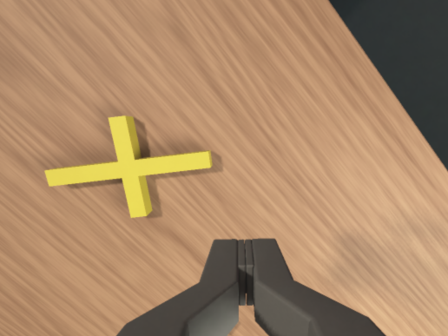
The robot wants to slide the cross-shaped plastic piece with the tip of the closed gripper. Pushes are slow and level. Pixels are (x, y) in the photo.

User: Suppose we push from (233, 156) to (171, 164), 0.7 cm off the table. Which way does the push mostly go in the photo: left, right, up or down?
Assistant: left

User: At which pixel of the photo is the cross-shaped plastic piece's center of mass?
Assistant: (132, 167)

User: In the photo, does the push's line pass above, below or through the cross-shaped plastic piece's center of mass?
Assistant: Through it

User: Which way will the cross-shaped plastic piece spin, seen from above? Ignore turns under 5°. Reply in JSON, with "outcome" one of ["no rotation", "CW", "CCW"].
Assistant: {"outcome": "no rotation"}
